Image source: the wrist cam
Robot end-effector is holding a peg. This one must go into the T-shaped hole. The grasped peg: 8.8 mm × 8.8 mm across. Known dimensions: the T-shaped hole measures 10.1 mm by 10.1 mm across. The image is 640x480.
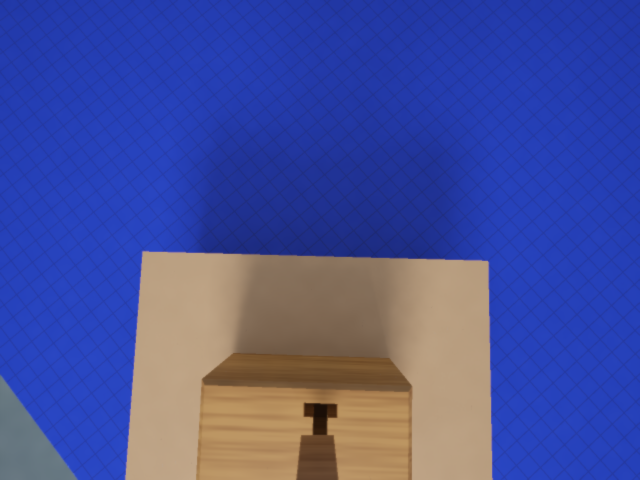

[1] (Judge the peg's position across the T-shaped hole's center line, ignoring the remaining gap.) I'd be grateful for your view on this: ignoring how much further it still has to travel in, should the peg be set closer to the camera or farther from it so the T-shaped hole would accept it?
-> closer
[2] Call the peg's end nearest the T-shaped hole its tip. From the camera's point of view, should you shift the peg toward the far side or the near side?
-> The near side
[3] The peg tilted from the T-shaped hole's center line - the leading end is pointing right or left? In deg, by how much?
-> Left, 1 degree
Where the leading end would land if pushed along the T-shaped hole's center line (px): [317, 437]
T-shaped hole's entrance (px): [320, 421]
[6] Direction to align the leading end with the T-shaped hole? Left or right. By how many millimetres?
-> Right, 0.5 mm
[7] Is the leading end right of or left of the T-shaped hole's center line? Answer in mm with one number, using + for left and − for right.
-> 0.5
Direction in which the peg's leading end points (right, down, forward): [0.00, 0.12, 0.99]
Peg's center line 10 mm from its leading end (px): [317, 468]
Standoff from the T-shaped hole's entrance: 9.1 mm
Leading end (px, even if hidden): [317, 451]
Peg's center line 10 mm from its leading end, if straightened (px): [316, 469]
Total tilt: 1 degree
